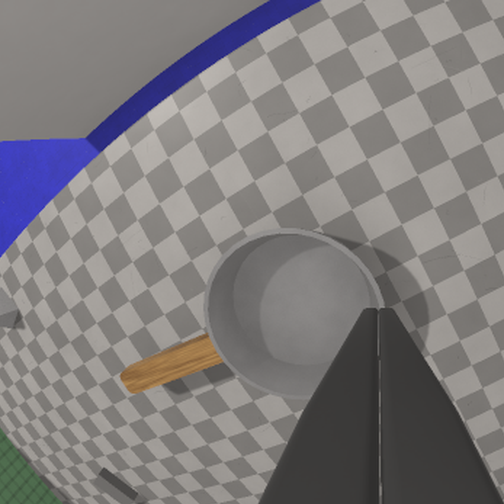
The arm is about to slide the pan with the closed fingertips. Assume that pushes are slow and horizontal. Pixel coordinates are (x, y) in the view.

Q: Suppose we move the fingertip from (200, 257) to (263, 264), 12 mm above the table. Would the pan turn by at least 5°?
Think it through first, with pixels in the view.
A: In the view, it goes mostly right.
The center of mass is at (286, 313).
The push's line passes above the center of mass.
Pushing right, above the center of mass, turns it clockwise.
Answer: Yes.
